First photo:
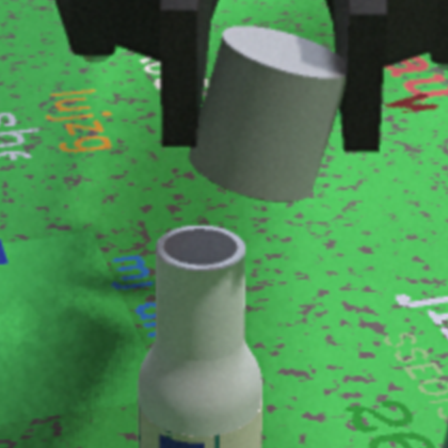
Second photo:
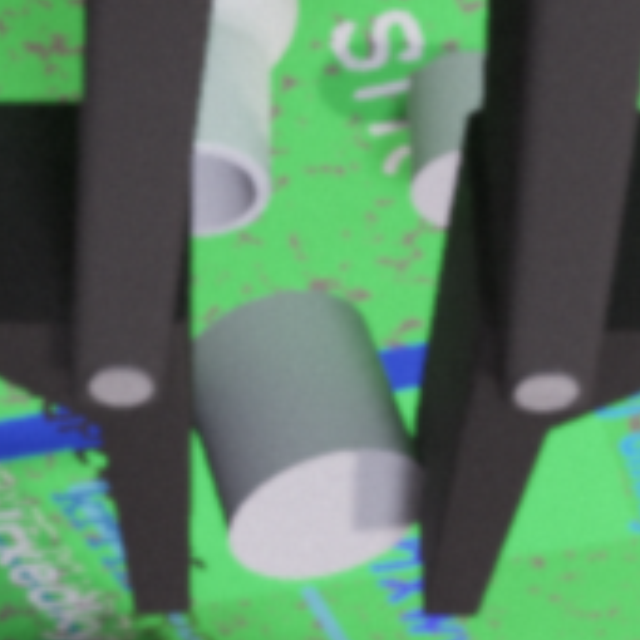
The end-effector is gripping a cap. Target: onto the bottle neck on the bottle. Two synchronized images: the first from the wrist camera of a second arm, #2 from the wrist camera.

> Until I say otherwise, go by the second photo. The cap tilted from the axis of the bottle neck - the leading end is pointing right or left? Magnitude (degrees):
15° left
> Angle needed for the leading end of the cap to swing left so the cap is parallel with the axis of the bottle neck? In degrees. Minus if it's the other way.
-15
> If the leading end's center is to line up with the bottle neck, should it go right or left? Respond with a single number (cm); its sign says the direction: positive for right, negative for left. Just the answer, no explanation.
-0.7
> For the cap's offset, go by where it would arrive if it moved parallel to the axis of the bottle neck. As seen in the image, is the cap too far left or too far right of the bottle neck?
Too far right
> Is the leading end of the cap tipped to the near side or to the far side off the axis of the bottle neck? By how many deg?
5° to the far side
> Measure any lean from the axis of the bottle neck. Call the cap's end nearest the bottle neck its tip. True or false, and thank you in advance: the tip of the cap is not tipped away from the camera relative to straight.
False
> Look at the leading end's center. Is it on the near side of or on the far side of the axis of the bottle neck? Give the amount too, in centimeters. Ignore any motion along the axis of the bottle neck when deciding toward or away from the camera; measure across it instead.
0.6 cm to the far side
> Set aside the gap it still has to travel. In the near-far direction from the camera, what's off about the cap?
It's too far from the camera.
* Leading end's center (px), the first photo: [249, 173]
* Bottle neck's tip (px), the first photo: [200, 246]
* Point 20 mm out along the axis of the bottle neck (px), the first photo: [201, 130]
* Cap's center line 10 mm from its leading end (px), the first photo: [268, 112]
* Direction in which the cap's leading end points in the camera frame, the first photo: [-0.25, 0.92, 0.30]
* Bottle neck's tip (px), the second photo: [198, 192]
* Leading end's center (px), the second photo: [274, 355]
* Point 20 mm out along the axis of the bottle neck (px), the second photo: [196, 358]
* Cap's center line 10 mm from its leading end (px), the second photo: [302, 434]
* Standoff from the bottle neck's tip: 1.6 cm
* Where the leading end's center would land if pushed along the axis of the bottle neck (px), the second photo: [273, 227]
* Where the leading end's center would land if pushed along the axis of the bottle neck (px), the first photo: [248, 265]
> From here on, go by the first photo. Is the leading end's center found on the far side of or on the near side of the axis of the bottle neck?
Near side
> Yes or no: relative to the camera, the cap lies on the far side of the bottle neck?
No
